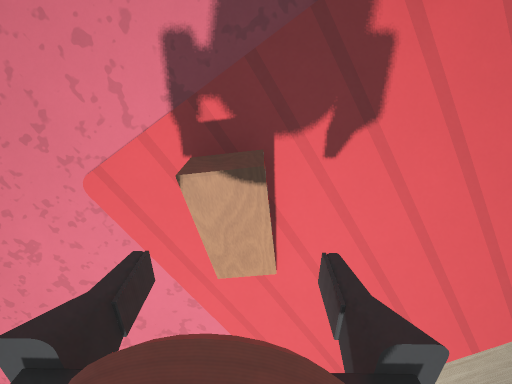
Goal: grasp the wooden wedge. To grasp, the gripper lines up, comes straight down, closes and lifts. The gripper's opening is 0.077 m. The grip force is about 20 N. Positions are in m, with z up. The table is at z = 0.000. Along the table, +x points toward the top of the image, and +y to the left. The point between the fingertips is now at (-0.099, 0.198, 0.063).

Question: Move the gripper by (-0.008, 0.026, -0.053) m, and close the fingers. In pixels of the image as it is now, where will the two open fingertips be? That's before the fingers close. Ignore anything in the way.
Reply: (146, 221) and (262, 222)

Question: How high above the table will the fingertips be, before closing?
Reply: 0.010 m

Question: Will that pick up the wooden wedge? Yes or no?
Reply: No

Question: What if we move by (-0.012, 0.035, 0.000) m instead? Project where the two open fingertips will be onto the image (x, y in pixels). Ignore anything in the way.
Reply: (84, 285) and (243, 287)

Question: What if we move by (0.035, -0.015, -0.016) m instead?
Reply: (185, 182) and (352, 184)

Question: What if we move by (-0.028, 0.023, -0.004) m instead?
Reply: (121, 302) and (267, 304)

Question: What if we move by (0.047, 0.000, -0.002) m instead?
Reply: (134, 167) and (331, 168)

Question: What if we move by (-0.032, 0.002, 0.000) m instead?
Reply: (158, 313) and (308, 316)

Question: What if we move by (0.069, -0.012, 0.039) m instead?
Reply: (79, 132) and (455, 134)

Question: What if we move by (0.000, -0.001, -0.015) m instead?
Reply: (166, 245) and (315, 246)

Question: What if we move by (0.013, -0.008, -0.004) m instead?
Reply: (168, 236) and (337, 238)
